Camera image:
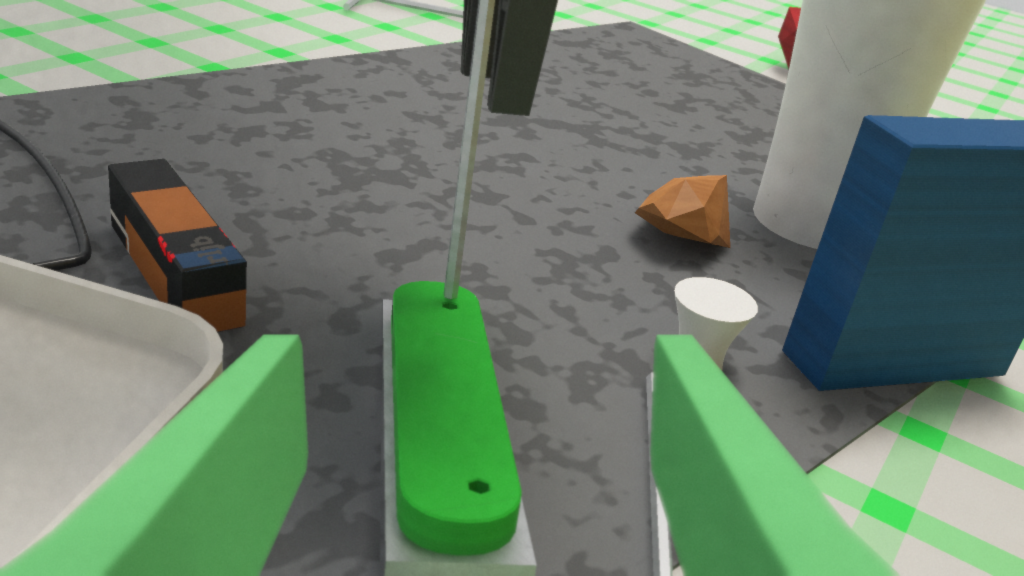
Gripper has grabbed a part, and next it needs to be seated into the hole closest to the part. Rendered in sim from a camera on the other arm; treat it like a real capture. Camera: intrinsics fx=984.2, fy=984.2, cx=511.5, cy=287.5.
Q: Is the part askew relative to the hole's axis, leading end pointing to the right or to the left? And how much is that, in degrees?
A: 0.0°

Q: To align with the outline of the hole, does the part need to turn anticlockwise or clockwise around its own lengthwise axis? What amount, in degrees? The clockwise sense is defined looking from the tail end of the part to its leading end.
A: Can't tell exactly from this view: probably between 10.0° clockwise and 21.0° anticlockwise. I'd look again from closer, or from another side.

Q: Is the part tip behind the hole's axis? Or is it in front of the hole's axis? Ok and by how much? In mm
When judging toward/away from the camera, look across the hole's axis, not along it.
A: behind, 2.6 mm

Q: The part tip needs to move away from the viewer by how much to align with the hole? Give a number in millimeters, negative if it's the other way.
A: -2.6

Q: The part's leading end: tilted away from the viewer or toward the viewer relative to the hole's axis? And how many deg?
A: 0.0°
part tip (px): (450, 296)
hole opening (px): (450, 305)
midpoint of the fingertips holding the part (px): (492, 92)
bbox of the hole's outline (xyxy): [442, 302, 458, 309]
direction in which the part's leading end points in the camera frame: [-0.14, 0.91, 0.39]
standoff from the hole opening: 1.2 mm
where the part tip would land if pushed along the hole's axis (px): (449, 301)
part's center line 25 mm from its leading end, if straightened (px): (462, 201)
